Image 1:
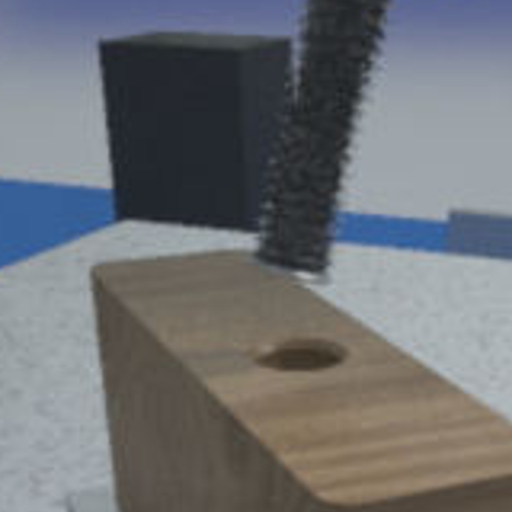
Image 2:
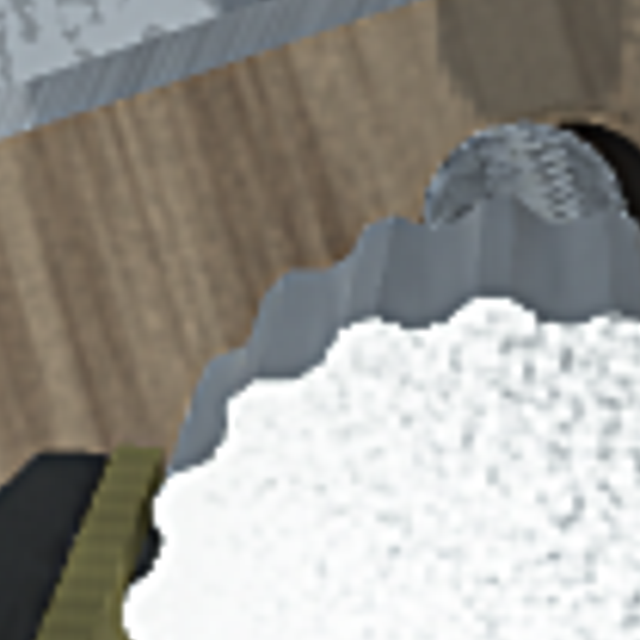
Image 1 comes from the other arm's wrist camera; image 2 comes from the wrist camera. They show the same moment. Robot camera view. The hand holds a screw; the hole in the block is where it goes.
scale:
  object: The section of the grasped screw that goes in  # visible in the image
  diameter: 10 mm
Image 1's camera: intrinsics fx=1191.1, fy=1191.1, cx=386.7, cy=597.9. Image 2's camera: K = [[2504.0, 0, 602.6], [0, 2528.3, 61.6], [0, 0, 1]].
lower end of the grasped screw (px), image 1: (288, 273)
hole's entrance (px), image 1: (298, 354)
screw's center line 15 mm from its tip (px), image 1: (318, 136)
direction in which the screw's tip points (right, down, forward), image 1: [-0.25, 0.91, 0.33]
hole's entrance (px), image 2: (572, 222)
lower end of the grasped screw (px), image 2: (524, 217)
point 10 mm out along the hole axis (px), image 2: (543, 236)
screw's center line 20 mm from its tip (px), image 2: (517, 381)
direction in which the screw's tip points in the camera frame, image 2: [-0.01, -0.27, 0.96]
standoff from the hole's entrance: 9.8 mm
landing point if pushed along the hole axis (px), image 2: (554, 204)
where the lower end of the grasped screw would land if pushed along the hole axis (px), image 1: (291, 357)

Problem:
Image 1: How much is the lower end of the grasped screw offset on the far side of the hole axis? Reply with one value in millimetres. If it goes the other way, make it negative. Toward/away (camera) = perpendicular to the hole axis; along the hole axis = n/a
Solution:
-1.0

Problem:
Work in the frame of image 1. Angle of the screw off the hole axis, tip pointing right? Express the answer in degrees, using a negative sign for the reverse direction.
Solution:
-15

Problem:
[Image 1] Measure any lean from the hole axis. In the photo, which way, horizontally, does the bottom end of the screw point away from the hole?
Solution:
Left

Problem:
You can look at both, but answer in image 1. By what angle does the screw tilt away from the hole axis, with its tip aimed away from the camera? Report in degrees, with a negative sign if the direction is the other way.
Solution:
-9

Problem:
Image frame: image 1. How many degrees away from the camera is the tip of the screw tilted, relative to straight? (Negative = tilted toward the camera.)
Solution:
-9°

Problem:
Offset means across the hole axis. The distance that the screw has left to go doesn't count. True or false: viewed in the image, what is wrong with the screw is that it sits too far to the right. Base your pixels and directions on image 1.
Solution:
False

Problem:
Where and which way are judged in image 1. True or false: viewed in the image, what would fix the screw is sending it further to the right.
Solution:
True
